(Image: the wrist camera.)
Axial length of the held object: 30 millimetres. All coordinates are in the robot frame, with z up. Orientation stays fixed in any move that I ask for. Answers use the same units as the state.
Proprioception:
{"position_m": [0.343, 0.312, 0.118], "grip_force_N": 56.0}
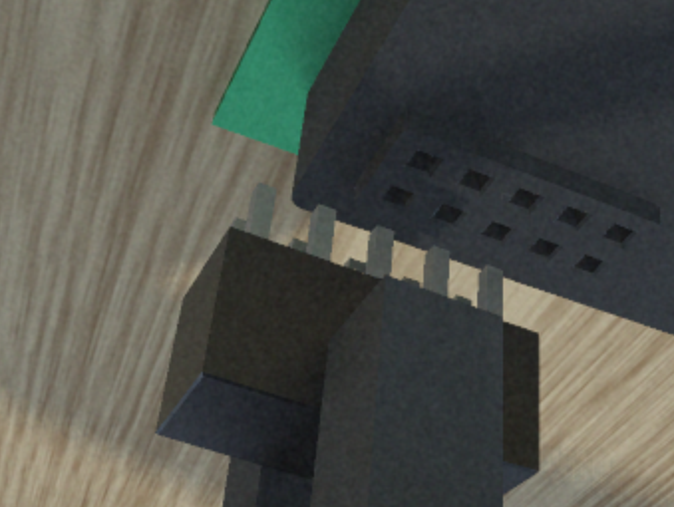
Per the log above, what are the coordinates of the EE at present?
[0.343, 0.312, 0.118]
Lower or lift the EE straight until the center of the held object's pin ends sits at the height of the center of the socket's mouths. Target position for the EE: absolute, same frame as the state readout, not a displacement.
[0.343, 0.312, 0.104]
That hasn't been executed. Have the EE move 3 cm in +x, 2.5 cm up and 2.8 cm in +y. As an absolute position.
[0.373, 0.340, 0.143]
